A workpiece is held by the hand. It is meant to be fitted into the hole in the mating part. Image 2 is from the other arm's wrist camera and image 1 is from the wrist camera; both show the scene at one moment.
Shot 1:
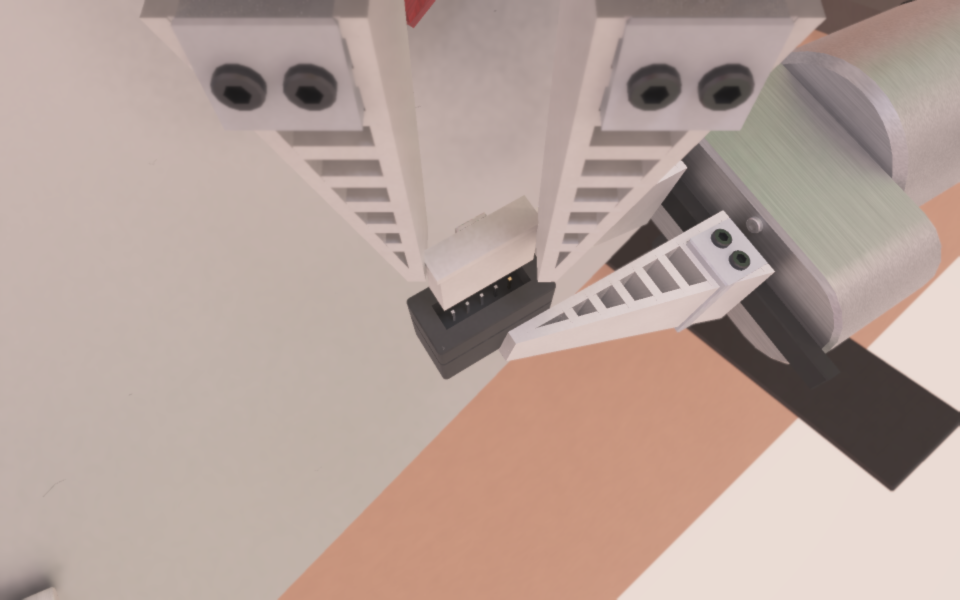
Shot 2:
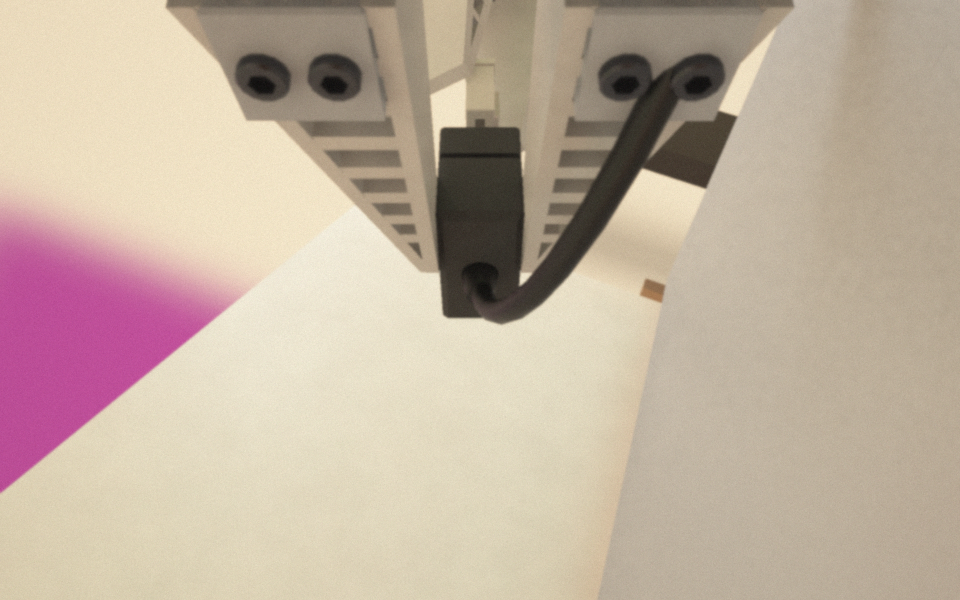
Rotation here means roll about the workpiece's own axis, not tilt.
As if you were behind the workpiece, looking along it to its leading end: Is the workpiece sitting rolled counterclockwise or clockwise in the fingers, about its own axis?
counterclockwise
